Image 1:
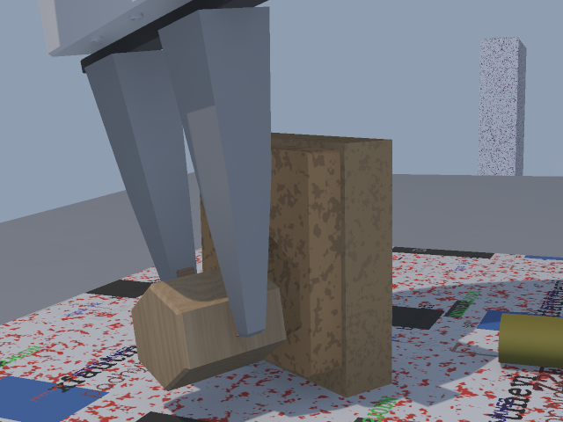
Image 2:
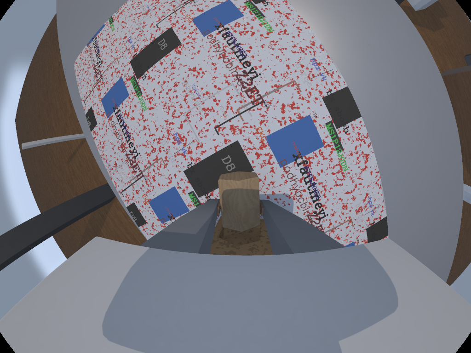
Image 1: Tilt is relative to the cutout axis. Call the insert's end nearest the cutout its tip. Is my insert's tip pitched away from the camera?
Yes.

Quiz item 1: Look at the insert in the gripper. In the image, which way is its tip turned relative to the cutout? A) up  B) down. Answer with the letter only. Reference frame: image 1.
A

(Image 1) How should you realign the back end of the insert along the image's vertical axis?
Tilt it up

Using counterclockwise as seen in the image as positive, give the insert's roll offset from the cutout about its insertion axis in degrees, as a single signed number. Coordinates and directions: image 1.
9

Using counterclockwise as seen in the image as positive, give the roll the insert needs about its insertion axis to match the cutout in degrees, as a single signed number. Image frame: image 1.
-9

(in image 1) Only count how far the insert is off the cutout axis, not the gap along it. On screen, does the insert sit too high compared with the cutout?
No

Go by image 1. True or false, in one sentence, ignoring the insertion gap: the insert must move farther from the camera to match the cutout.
False, it must not move farther from the camera.

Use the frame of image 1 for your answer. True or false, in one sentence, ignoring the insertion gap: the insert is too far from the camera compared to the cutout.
True, it is too far from the camera.
